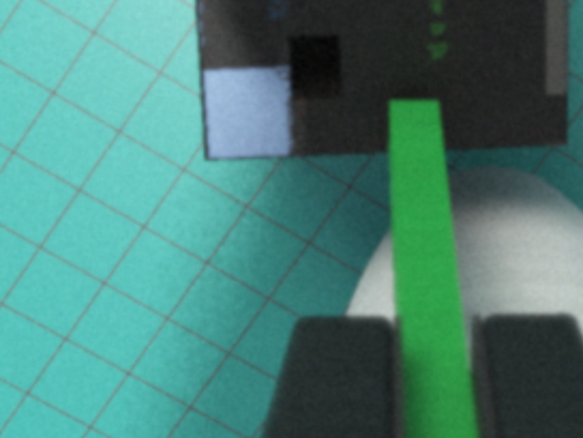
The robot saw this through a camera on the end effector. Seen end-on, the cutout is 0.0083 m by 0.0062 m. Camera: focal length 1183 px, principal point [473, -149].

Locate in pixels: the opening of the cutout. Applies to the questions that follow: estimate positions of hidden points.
[315, 67]
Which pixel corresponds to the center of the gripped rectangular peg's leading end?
[413, 128]
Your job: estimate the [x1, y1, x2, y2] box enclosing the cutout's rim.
[288, 34, 342, 100]
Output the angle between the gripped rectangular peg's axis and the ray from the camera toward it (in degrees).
30°
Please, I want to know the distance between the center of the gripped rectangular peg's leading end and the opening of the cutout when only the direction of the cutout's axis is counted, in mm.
2.0 mm
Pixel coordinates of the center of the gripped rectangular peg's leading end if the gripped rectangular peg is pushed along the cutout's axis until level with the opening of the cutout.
[412, 121]
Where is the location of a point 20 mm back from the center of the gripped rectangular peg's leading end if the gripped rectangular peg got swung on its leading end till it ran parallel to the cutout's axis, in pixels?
[417, 209]
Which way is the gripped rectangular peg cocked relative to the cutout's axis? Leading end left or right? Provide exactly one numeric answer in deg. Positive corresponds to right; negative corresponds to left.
-1
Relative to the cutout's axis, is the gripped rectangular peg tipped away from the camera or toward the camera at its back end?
away
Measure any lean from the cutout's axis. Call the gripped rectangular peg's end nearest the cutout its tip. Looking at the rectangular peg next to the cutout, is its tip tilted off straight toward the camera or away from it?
Its tip is tilted off toward the camera.
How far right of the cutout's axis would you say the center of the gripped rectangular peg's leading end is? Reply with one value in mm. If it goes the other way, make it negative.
12.2
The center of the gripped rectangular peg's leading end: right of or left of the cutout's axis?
right
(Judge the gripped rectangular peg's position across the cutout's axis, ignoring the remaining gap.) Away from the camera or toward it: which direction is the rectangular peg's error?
Away from the camera.
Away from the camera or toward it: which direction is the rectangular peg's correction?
Toward the camera.
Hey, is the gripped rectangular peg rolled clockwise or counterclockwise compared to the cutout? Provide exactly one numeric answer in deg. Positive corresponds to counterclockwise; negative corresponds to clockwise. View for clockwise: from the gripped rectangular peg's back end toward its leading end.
-3
